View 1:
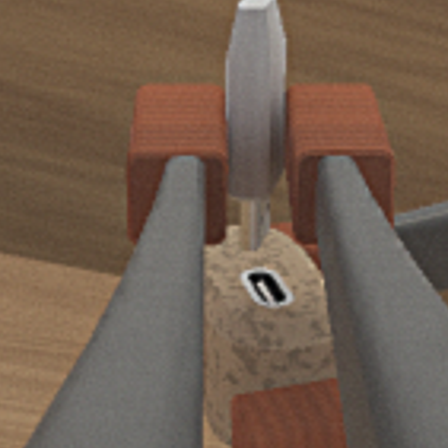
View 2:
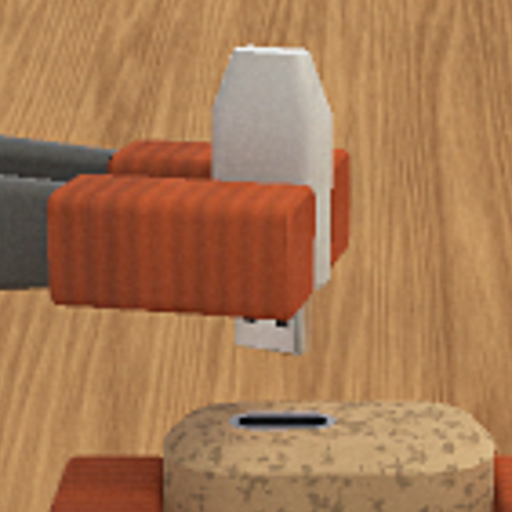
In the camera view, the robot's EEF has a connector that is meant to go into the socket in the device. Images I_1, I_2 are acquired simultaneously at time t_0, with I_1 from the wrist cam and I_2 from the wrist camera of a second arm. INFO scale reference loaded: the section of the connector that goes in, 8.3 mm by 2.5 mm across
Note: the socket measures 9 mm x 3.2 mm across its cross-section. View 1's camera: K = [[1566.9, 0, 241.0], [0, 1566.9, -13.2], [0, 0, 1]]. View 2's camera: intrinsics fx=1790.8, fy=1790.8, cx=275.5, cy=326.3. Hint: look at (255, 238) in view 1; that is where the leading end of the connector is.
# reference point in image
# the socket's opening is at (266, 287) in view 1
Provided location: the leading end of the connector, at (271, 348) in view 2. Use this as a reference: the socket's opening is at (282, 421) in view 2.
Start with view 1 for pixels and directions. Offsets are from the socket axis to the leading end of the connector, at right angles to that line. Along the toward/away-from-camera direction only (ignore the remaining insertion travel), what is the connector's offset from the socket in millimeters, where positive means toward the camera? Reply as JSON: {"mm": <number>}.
{"mm": 1.6}
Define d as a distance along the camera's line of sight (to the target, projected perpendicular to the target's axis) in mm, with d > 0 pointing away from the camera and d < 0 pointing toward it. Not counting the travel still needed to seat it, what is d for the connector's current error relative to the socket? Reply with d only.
-1.6
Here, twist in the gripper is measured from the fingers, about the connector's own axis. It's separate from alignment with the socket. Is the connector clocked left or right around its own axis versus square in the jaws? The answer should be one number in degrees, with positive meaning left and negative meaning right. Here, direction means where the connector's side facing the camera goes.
13.7
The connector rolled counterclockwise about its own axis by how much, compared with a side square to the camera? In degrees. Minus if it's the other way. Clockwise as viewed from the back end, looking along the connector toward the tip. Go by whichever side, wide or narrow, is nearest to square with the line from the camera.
-12.0
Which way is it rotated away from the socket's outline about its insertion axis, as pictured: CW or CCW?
CW
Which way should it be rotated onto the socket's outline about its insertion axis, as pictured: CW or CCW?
CCW
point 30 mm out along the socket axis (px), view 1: (268, 54)
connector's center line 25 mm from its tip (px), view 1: (256, 40)
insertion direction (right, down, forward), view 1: [0.00, 0.97, 0.26]
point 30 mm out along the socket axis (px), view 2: (283, 126)
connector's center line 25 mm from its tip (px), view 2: (271, 101)
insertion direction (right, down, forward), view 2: [0.00, 0.96, 0.29]
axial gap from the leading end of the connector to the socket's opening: 7.2 mm
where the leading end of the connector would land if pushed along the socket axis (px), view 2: (271, 415)
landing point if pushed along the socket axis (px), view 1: (255, 293)
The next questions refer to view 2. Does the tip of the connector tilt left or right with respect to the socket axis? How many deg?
0.0°
